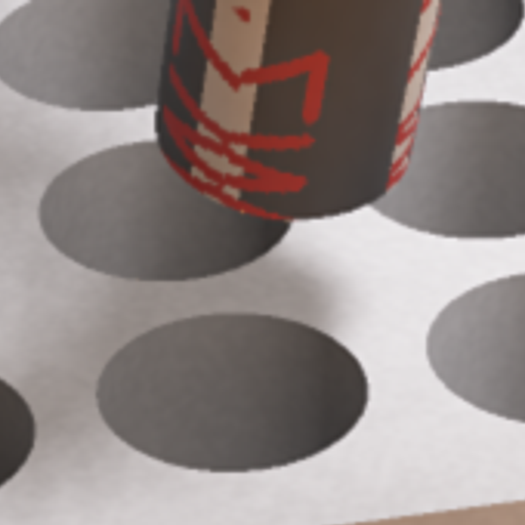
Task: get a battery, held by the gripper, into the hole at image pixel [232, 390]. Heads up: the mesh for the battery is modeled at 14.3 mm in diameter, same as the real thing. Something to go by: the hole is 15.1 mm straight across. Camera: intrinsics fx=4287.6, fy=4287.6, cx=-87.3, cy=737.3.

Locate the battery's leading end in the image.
(282, 136)
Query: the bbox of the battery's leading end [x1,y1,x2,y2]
[153, 51, 410, 225]
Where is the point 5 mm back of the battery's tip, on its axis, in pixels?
(293, 67)
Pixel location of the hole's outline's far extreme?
(232, 313)
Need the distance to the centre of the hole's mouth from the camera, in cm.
23.9 cm
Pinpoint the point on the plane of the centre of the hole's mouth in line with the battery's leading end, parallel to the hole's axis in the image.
(281, 309)
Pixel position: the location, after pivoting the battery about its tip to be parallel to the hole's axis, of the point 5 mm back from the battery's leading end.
(282, 58)
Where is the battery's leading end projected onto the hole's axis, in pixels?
(231, 216)
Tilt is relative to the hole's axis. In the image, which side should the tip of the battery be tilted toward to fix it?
Right
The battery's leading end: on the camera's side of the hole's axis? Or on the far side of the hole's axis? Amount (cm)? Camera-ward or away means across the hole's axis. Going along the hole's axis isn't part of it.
far side, 0.78 cm
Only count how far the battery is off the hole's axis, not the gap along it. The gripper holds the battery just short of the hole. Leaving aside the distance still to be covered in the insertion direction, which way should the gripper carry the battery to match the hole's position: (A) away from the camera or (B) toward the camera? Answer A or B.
B
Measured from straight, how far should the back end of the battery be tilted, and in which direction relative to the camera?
9°, away from the camera
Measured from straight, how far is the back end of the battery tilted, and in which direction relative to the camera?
9°, toward the camera
